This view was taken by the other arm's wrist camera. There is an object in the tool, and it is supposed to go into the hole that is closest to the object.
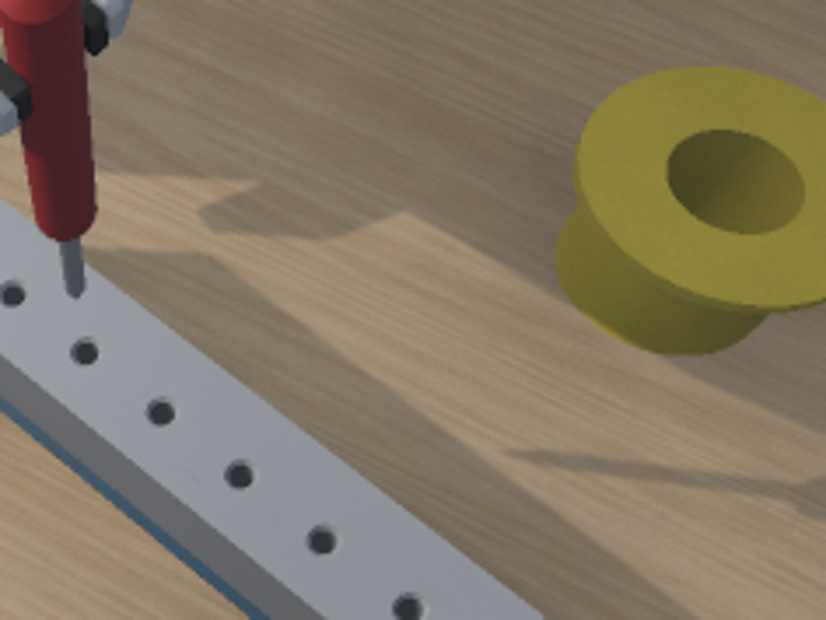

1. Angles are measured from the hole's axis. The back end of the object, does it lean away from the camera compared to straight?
No
